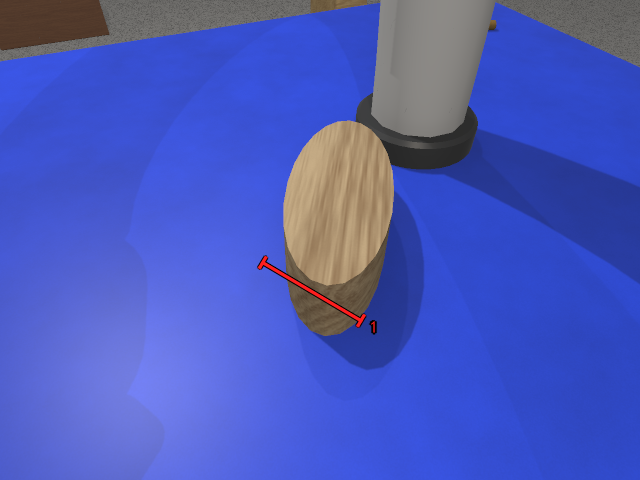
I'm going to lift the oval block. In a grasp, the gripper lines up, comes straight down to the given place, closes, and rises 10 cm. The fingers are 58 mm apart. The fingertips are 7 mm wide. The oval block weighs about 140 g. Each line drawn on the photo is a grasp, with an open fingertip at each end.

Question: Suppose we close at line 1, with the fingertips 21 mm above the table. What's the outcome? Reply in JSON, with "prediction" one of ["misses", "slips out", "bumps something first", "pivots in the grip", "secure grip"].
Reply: {"prediction": "slips out"}
